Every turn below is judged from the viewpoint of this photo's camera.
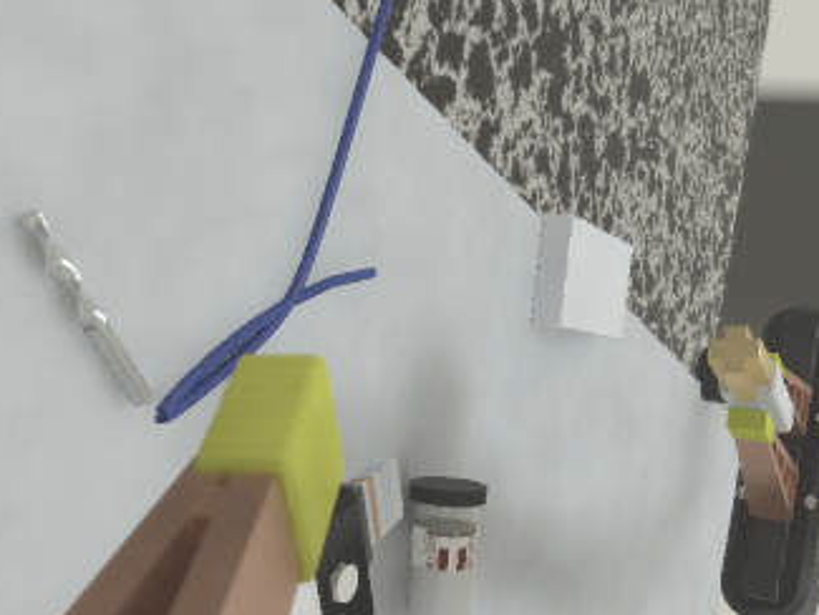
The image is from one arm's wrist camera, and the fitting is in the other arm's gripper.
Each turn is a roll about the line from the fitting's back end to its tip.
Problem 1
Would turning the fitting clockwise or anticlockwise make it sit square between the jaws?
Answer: clockwise
